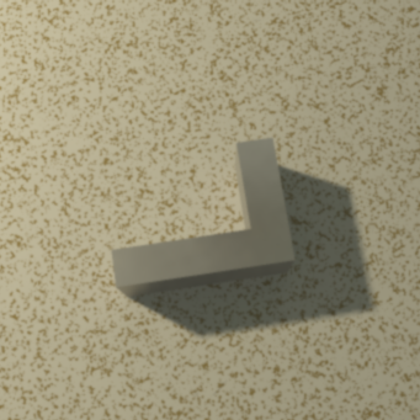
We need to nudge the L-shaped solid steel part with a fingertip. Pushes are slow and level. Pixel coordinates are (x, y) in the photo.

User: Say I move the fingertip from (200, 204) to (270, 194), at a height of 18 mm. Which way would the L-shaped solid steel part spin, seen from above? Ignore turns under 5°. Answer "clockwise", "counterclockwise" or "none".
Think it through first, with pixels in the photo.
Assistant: In the photo, it goes mostly right.
The center of mass is at (223, 238).
The push's line passes above the center of mass.
Pushing right, above the center of mass, turns it clockwise.
Answer: clockwise
